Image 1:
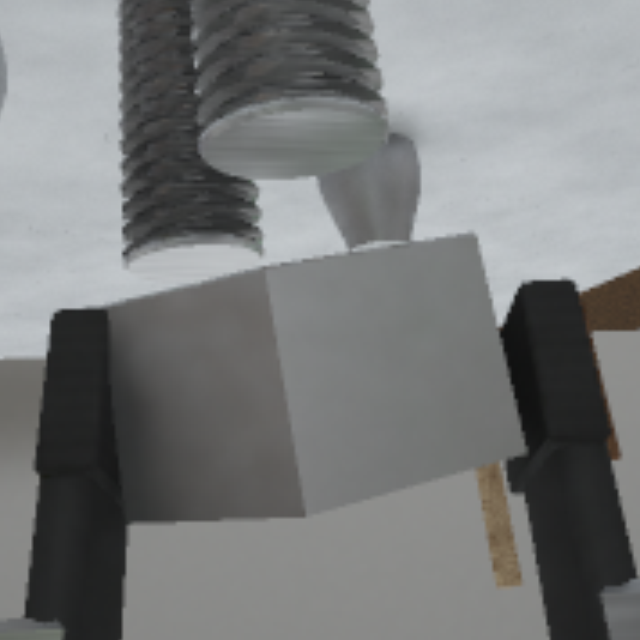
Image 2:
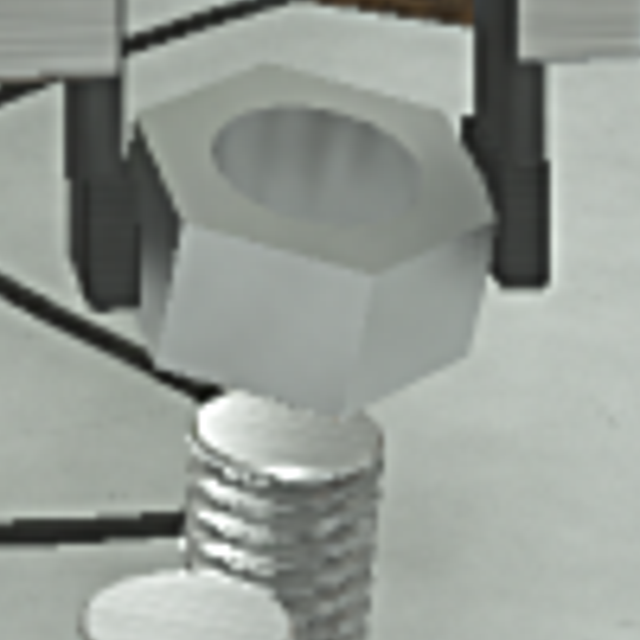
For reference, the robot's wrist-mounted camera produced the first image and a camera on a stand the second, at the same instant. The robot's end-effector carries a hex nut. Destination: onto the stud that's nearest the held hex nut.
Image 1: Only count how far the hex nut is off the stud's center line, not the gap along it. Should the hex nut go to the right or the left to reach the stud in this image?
The right
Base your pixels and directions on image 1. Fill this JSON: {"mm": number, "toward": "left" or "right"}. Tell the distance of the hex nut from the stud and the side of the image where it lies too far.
{"mm": 0.9, "toward": "left"}
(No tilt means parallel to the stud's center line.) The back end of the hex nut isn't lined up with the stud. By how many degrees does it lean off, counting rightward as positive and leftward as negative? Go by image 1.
+4°
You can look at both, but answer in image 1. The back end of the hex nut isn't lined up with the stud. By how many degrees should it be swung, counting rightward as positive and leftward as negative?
-4°
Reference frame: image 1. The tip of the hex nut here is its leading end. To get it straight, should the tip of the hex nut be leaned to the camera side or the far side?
Lean it 11° to the far side.
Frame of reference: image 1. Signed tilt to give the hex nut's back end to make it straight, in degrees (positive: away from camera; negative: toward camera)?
-11°
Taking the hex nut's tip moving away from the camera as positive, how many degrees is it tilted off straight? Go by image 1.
-11°
